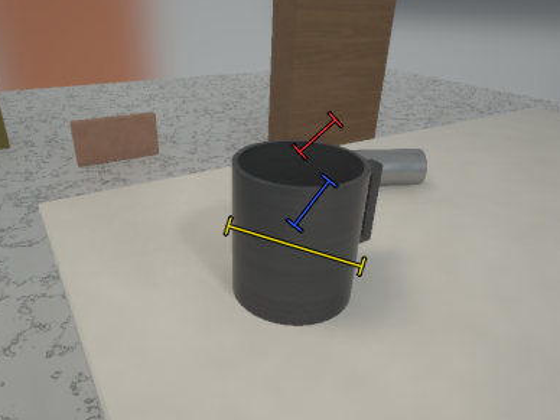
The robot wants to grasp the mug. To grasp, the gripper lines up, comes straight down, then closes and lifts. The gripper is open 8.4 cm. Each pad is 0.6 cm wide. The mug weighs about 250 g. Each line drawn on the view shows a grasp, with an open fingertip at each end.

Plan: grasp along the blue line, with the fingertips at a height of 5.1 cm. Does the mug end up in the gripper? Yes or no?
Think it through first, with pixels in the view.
Open fingertips: (294, 225) and (329, 180)
Way in: clear.
The fingers overlap it by 4.4 cm from their tips.
Width at the pads: 0.3 cm
Once gripped, the pads press on it head-on.
Weight: about 250 g
Center of mass: (301, 234), 3.6 cm horizontally from the middle of where it's gripped
The pads can hold that.
Answer: Yes
